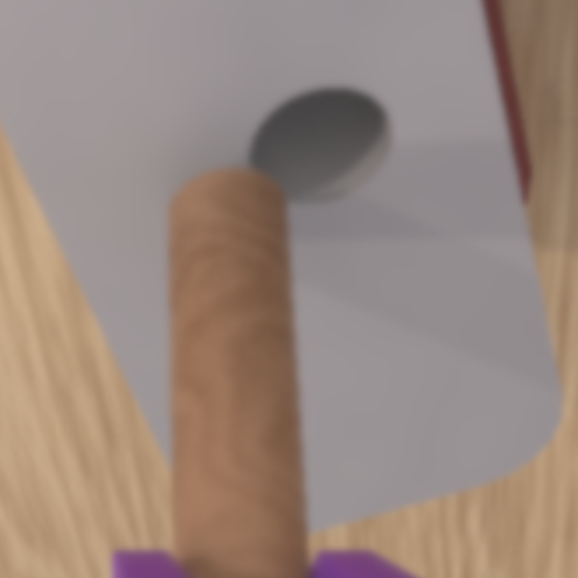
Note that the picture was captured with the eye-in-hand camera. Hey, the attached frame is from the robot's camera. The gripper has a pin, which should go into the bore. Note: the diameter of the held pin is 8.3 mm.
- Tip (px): (226, 212)
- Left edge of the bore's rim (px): (249, 166)
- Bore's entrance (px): (320, 147)
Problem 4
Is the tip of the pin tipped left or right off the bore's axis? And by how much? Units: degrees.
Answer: Right, 5°
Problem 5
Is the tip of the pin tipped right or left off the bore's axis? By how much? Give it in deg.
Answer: Right, 5°
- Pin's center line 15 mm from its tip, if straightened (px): (252, 364)
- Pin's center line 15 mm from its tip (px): (233, 378)
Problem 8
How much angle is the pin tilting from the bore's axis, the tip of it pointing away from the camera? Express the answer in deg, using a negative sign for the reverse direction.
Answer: -4
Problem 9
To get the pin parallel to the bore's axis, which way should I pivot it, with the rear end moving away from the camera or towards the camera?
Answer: Towards
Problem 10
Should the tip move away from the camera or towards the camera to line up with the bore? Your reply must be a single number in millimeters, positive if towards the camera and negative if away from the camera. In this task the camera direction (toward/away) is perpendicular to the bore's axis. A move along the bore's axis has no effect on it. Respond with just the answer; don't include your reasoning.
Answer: 2.1
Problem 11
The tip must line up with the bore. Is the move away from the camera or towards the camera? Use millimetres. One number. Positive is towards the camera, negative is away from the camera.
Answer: 2.1
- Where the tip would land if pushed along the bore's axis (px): (224, 197)
